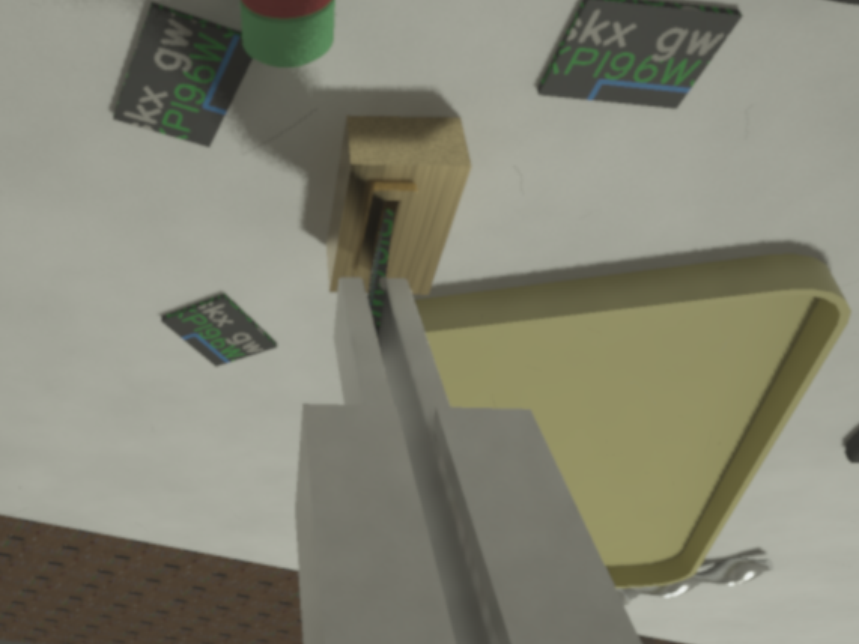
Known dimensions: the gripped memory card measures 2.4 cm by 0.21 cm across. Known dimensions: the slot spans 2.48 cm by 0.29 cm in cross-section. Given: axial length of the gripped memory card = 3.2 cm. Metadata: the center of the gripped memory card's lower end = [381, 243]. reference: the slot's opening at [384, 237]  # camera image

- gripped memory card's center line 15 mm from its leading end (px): [375, 293]
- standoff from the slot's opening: 0.13 cm
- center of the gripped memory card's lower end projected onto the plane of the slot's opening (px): [381, 239]

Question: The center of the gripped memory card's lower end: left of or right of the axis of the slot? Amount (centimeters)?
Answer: 0.08 cm left

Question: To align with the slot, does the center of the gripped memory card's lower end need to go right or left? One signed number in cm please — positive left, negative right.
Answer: -0.08
